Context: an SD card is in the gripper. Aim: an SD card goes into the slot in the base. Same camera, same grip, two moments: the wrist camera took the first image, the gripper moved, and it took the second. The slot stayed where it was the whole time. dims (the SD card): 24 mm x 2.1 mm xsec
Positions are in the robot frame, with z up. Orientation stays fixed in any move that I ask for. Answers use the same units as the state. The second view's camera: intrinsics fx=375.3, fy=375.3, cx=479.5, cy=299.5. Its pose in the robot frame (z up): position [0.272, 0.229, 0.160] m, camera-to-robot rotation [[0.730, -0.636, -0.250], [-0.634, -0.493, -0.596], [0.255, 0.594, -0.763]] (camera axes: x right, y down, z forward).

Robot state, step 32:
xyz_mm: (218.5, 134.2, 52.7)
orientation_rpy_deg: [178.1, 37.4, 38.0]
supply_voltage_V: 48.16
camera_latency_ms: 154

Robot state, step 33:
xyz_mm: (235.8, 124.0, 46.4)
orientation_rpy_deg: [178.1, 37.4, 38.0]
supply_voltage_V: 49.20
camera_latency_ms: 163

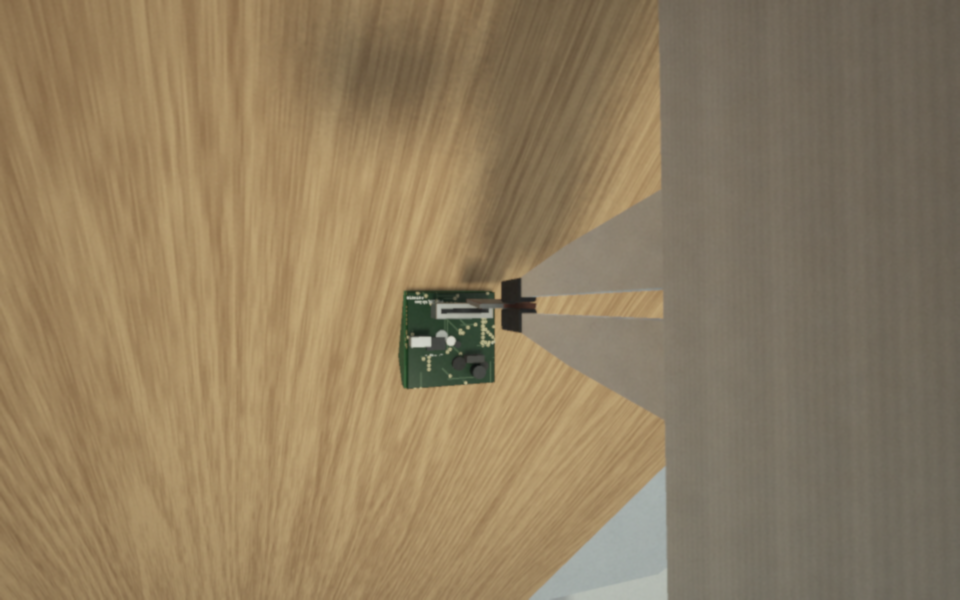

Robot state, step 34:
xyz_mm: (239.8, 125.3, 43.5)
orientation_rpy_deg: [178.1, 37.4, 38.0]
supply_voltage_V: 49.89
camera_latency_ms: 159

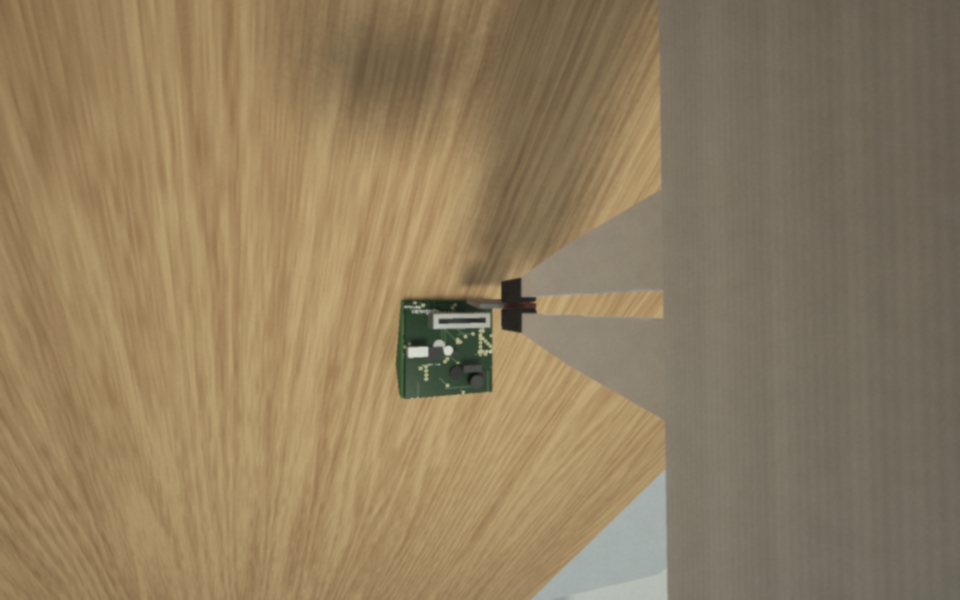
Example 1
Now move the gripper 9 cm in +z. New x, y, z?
(239.8, 125.3, 133.5)
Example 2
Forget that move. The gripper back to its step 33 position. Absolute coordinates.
(235.8, 124.0, 46.4)
